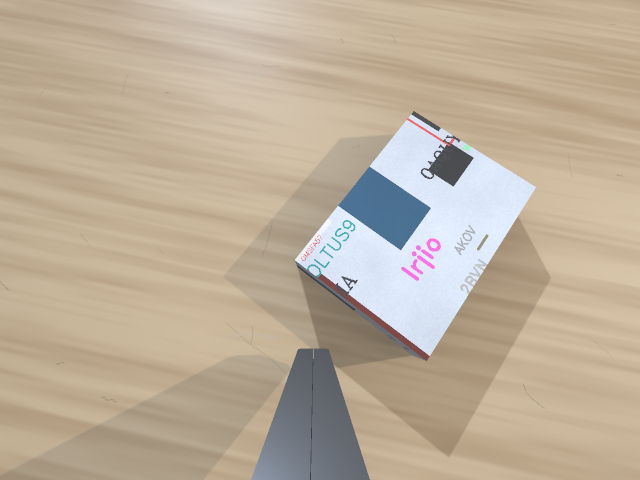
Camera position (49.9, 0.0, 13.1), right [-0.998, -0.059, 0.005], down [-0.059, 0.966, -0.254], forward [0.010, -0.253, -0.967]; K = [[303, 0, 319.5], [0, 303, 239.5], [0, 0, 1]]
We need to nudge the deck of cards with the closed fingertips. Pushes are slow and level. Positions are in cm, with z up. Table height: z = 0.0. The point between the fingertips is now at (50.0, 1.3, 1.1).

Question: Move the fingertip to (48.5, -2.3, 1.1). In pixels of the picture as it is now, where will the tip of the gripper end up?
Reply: (354, 262)

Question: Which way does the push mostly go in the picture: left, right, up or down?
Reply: up

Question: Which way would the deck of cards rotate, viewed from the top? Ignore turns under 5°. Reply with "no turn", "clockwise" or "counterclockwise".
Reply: clockwise

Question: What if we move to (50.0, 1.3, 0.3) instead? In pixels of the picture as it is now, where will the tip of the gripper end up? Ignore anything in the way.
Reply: (313, 352)

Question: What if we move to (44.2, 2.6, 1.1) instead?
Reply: (469, 401)

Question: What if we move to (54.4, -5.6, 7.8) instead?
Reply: (124, 43)

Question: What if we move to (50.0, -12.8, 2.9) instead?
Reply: (333, 15)
